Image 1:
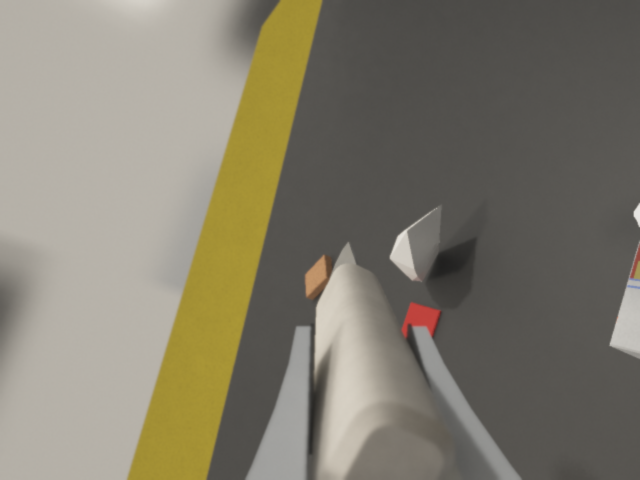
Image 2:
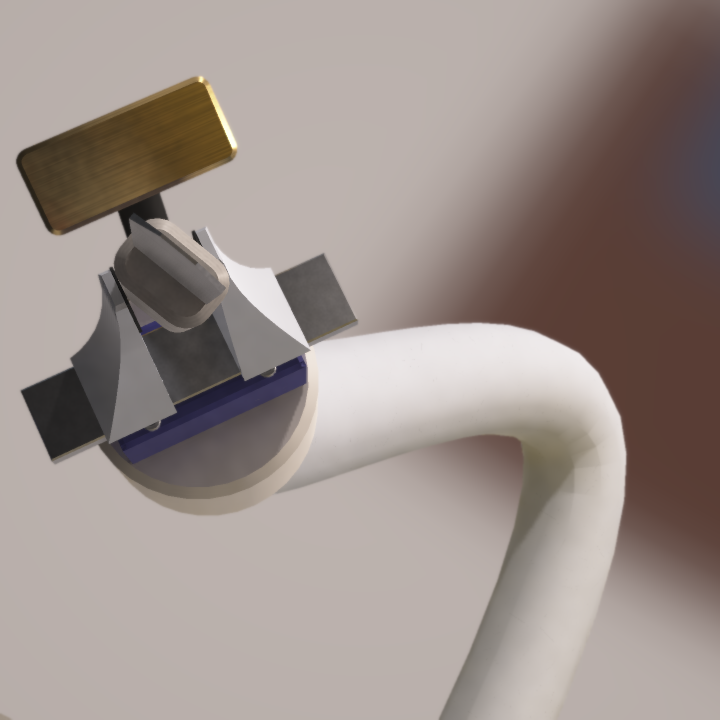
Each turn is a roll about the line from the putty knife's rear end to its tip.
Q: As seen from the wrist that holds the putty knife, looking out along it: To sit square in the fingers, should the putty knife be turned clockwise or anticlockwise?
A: anticlockwise
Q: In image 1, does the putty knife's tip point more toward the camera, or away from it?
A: away
